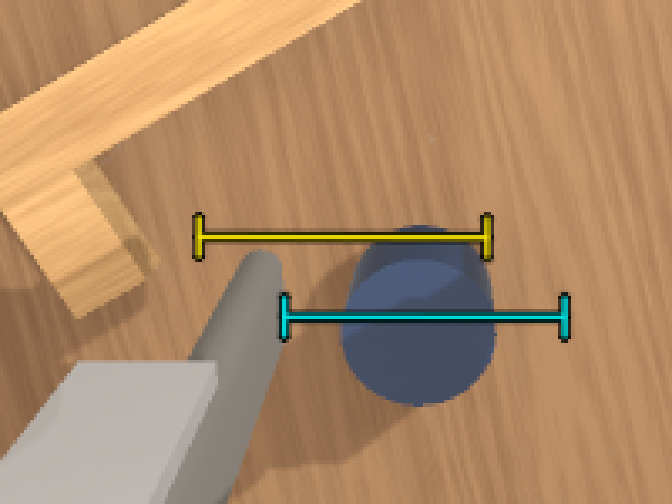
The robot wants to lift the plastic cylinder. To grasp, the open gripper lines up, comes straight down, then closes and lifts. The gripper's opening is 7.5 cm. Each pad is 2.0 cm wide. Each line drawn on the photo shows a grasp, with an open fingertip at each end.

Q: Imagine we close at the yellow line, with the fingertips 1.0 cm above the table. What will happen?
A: A finger catches its edge, and pushes it aside.
